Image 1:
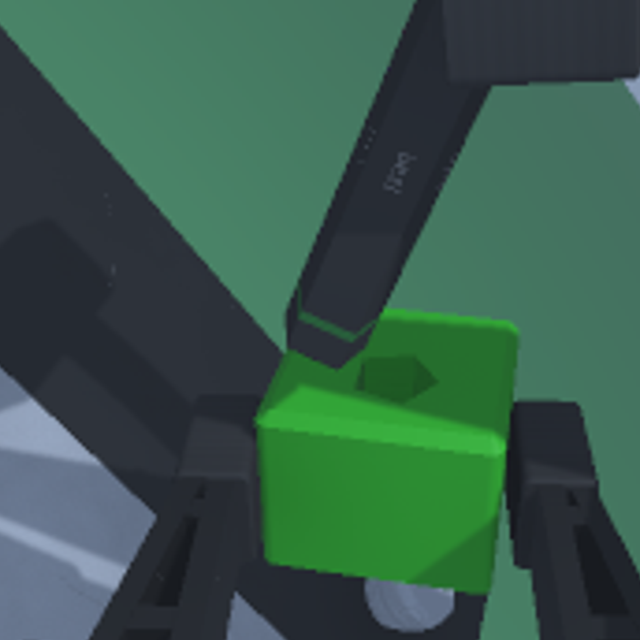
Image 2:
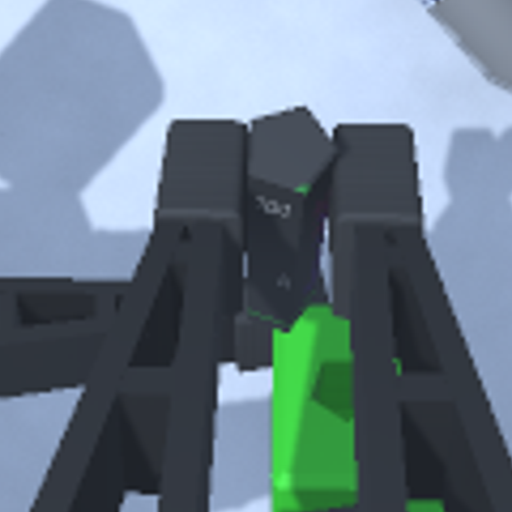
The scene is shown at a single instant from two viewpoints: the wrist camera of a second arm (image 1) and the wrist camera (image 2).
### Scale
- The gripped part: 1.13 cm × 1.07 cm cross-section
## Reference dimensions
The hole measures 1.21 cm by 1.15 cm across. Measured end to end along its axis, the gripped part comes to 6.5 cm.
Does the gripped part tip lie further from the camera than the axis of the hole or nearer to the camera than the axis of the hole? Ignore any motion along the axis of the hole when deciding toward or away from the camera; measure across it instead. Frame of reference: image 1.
nearer

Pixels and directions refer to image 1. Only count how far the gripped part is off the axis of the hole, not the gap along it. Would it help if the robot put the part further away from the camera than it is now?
Yes
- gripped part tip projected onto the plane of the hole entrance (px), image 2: (276, 346)

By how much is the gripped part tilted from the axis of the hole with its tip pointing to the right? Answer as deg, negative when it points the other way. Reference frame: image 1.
-21
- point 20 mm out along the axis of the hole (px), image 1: (397, 254)
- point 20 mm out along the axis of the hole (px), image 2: (351, 314)
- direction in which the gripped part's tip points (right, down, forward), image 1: [-0.37, 0.76, 0.53]
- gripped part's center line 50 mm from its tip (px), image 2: (285, 192)
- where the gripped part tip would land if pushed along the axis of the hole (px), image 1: (322, 420)

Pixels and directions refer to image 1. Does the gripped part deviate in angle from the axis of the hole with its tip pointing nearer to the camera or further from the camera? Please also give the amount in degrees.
further, 3°
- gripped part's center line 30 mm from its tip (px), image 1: (410, 141)
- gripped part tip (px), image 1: (320, 340)
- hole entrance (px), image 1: (394, 377)
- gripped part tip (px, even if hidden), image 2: (277, 299)

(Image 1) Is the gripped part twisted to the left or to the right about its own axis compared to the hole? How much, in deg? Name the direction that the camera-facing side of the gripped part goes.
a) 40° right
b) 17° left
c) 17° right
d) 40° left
c
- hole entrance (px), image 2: (345, 387)

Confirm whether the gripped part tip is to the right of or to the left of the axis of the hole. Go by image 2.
left

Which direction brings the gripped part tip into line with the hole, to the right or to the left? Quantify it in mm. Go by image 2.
right, 12 mm

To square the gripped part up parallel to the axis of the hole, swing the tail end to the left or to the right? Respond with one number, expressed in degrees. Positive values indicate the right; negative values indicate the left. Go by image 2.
-2

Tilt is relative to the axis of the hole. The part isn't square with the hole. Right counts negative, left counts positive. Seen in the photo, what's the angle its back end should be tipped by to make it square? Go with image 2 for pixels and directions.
2°
